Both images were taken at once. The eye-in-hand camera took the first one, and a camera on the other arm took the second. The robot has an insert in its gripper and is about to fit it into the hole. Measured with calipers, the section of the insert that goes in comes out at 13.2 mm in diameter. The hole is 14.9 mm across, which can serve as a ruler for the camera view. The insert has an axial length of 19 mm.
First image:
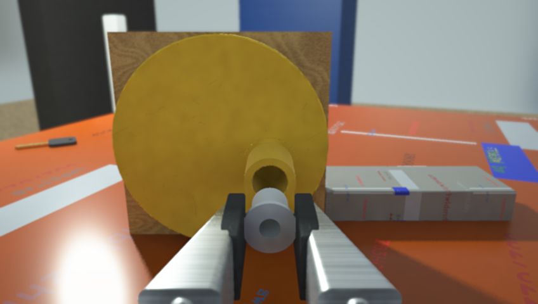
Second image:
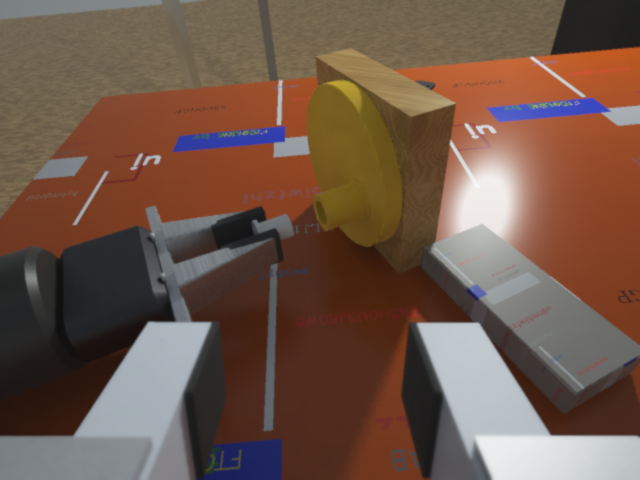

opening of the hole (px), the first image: (269, 183)
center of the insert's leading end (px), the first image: (269, 204)
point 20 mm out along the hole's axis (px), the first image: (269, 202)
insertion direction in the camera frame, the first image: [0.00, -0.29, 0.96]
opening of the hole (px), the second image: (320, 213)
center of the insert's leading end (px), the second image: (289, 225)
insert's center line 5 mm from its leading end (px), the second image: (281, 228)
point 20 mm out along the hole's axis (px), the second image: (288, 224)
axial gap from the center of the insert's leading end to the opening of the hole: 1.98 cm
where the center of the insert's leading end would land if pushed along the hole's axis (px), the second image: (320, 214)
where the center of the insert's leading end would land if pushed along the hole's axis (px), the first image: (269, 184)
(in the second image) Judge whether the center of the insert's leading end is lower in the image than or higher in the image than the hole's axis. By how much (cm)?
0.06 cm lower
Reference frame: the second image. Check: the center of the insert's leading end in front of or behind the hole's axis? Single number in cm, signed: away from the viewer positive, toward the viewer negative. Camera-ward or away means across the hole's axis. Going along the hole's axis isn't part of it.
0.05
